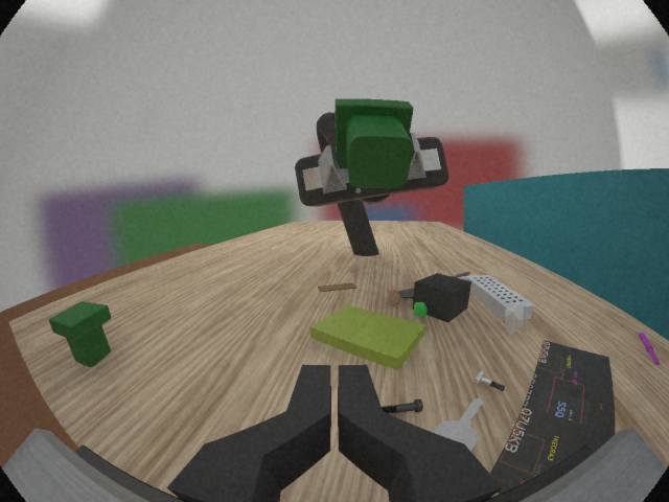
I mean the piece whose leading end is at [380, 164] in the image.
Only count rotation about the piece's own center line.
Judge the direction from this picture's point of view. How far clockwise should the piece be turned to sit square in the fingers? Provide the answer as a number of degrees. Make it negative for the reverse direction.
-12
